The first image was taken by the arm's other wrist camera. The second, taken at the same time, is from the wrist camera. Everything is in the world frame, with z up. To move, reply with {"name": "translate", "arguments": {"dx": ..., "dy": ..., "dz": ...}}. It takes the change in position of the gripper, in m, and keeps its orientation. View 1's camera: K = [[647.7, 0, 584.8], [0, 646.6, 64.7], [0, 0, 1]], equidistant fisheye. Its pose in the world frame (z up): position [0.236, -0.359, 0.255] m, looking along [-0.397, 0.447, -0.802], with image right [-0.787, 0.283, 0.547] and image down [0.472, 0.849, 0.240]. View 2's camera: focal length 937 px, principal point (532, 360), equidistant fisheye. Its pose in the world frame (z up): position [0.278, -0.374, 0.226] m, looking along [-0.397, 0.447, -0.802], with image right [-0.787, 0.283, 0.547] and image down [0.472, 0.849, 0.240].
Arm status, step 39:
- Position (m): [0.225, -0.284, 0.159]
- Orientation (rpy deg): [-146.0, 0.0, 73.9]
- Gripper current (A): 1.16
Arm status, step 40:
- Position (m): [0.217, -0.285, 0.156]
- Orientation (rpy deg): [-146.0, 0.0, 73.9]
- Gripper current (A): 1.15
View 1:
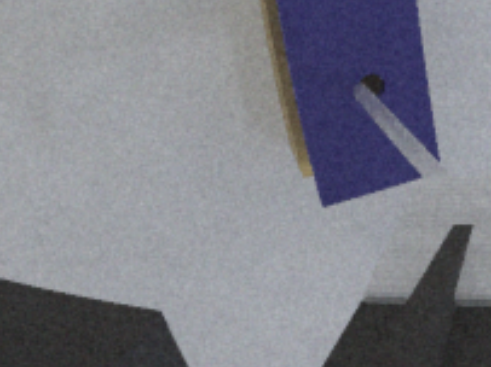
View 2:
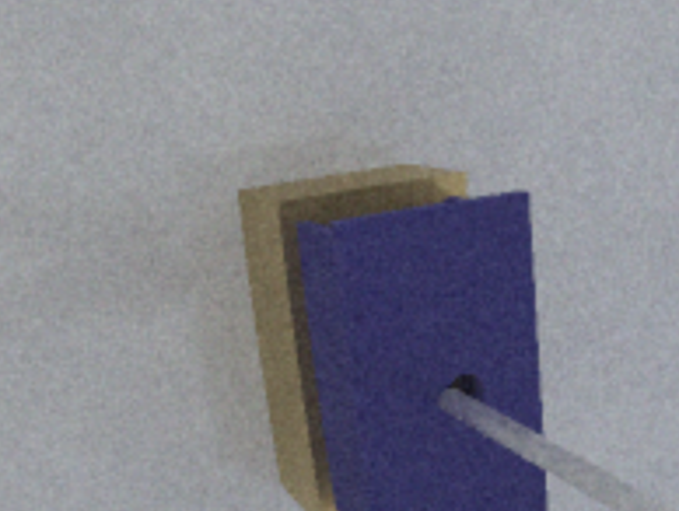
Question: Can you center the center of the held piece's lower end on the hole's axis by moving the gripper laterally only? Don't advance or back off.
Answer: {"name": "translate", "arguments": {"dx": -0.004, "dy": 0.001, "dz": 0.000}}
